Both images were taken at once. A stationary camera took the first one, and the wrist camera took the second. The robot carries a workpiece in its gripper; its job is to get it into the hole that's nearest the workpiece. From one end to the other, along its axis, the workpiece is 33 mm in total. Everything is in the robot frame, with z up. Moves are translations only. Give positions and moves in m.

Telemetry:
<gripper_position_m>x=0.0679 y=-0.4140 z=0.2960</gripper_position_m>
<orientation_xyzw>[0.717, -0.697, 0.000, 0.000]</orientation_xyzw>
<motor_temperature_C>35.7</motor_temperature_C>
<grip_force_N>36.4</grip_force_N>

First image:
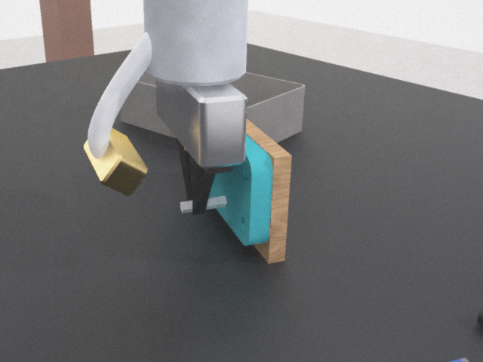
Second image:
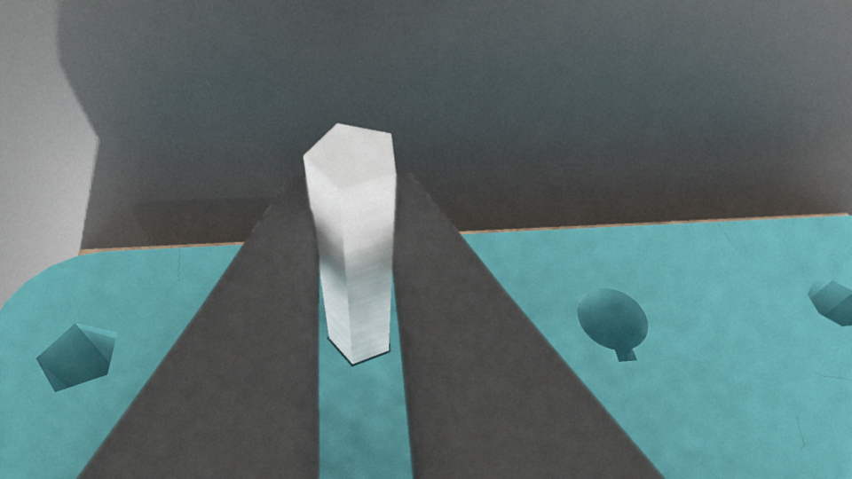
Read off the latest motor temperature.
35.7 C
